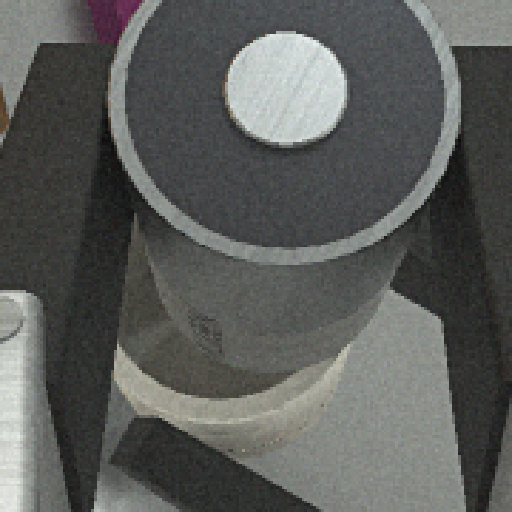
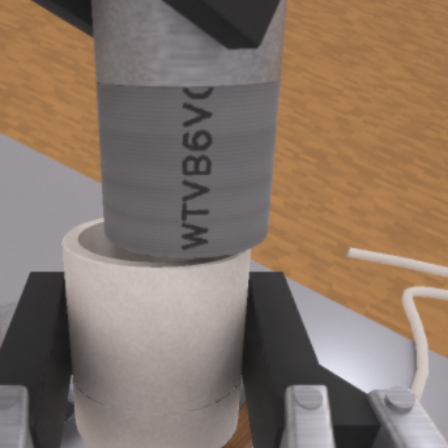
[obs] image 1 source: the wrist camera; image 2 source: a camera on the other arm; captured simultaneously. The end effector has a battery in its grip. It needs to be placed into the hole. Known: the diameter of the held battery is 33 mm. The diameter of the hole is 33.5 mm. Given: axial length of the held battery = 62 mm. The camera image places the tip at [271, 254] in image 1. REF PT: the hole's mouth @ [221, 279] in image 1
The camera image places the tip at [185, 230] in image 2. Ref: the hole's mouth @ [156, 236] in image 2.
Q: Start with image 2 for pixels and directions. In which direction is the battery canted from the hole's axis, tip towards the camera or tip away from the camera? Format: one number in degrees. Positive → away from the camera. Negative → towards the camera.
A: 1.7

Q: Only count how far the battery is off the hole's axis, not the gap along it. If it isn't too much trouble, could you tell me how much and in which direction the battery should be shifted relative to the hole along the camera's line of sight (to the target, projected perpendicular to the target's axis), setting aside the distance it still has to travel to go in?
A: 5 mm away from the camera

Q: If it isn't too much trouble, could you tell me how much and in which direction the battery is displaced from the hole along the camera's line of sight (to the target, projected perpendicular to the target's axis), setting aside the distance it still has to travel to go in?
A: 5 mm toward the camera

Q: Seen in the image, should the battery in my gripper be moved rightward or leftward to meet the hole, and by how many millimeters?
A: Leftward, 6 mm

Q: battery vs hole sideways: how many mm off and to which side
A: 6 mm, right
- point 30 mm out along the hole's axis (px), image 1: [212, 215]
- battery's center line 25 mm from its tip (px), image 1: [276, 203]
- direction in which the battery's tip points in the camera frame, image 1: [-0.05, 0.33, 0.94]
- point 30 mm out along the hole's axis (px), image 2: [156, 83]
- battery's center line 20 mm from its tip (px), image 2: [186, 127]
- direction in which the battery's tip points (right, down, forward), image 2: [0.01, 0.89, 0.46]
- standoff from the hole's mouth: 3 mm
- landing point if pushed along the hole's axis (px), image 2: [185, 243]
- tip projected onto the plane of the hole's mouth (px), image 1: [271, 259]
